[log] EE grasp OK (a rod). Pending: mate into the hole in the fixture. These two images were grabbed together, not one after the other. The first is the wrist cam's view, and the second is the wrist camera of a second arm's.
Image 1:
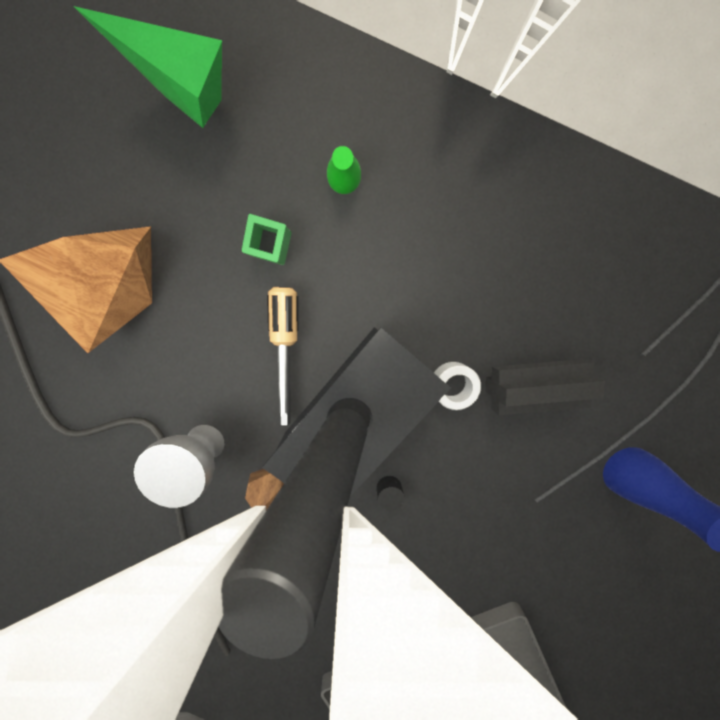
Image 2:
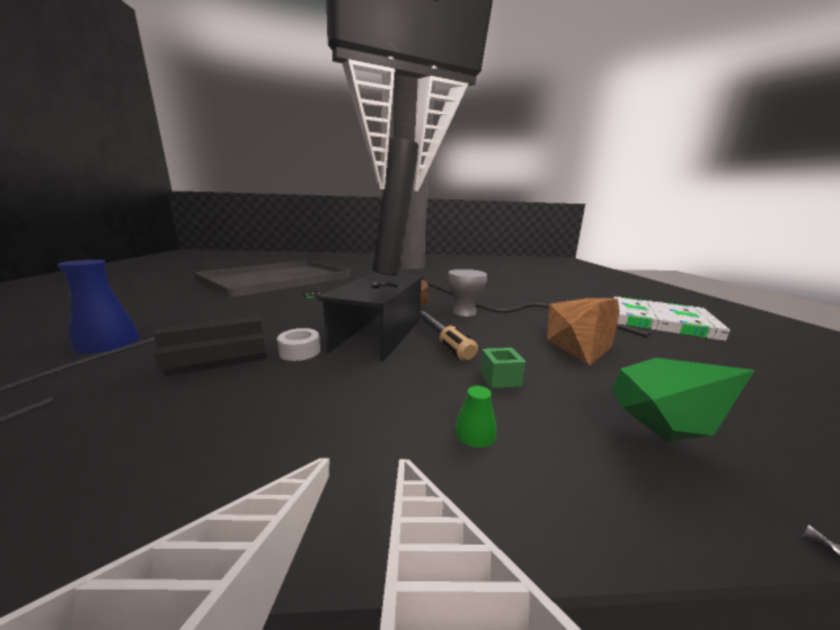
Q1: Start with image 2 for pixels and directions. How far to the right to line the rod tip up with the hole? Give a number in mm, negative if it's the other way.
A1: -1.8
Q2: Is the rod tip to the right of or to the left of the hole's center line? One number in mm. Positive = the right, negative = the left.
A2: 1.8
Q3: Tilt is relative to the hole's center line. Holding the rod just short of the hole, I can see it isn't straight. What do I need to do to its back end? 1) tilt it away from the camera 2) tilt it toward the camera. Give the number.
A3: 2
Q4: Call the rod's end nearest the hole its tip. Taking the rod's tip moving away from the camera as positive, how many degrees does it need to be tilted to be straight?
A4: 2°
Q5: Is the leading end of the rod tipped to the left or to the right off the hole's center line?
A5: Left
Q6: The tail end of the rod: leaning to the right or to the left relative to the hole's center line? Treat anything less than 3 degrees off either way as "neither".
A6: Right
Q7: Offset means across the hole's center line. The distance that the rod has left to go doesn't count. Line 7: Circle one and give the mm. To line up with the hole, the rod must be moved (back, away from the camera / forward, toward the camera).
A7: Forward, toward the camera, 1.1 mm
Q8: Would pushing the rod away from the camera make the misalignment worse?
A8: Yes
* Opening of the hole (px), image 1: [349, 419]
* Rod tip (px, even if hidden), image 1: [346, 428]
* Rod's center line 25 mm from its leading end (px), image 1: [337, 447]
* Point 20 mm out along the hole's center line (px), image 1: [349, 433]
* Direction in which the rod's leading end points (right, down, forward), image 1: [0.14, -0.20, 0.97]
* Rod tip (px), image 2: [385, 272]
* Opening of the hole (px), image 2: [384, 285]
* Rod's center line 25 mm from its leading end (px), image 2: [389, 246]
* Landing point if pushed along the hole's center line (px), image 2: [385, 285]
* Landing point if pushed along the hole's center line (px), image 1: [346, 420]
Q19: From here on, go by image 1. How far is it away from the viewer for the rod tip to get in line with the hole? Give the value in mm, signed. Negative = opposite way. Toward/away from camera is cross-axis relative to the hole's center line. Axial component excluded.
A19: -0.6
